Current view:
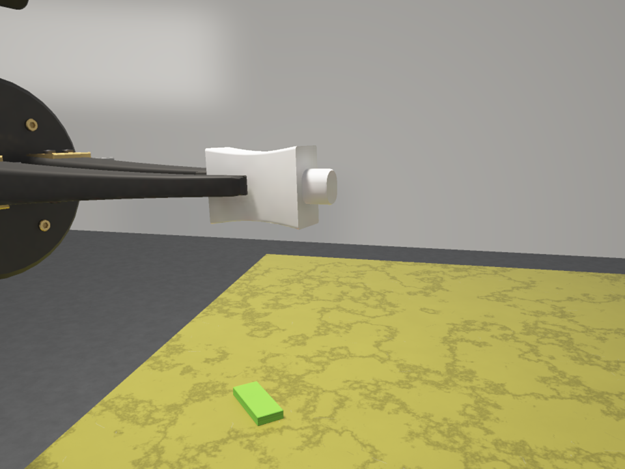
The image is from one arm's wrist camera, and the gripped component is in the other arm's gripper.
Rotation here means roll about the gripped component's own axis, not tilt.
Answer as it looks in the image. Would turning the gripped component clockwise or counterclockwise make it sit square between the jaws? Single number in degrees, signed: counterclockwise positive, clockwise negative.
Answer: -0.2
